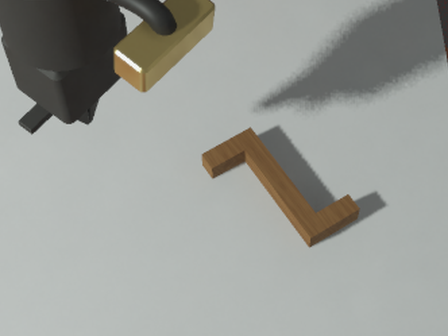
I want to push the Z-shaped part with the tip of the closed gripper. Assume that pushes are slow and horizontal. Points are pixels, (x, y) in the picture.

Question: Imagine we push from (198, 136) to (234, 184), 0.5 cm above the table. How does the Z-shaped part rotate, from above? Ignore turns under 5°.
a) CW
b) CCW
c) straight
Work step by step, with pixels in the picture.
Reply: In the picture, it goes mostly down.
The center of mass is at (279, 186).
The push's line passes left of the center of mass.
Pushing down, left of the center of mass, turns it counterclockwise.
Answer: b
